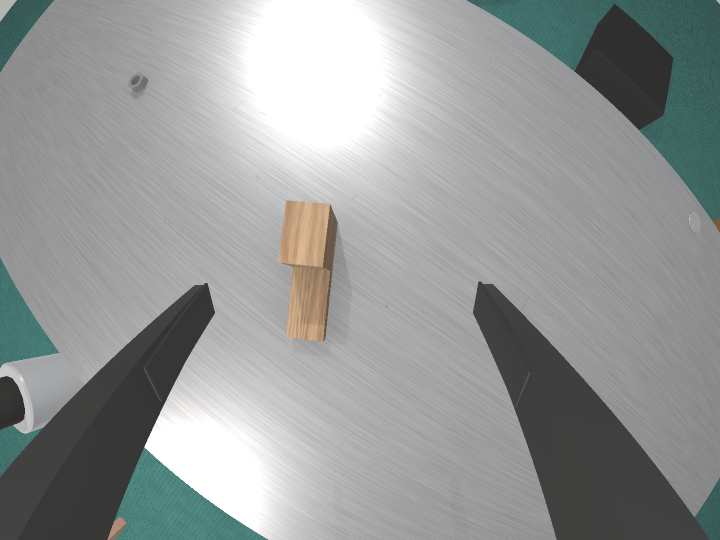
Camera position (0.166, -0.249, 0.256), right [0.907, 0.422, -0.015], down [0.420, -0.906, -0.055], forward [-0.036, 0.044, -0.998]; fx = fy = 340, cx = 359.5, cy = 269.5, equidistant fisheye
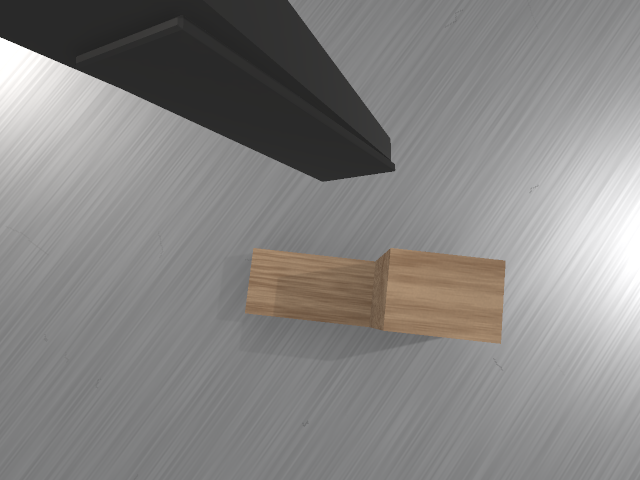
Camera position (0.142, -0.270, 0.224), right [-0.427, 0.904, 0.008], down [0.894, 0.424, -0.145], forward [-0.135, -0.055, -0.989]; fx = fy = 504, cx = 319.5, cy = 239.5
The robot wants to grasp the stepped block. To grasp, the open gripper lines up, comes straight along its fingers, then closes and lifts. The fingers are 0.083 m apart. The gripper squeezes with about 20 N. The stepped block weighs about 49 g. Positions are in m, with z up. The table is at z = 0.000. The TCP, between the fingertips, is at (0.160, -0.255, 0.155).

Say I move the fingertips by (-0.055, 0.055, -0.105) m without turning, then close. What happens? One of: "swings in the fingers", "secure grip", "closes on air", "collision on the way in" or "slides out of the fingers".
closes on air

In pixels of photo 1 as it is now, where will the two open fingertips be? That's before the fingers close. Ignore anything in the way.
(250, 181) and (377, 177)

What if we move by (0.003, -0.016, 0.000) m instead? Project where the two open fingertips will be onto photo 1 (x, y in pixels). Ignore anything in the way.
(202, 345) and (462, 347)

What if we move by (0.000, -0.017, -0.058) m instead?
(250, 325) and (422, 326)

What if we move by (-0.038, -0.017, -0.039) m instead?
(170, 292) and (347, 294)

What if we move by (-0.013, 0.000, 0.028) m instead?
(129, 277) and (463, 276)
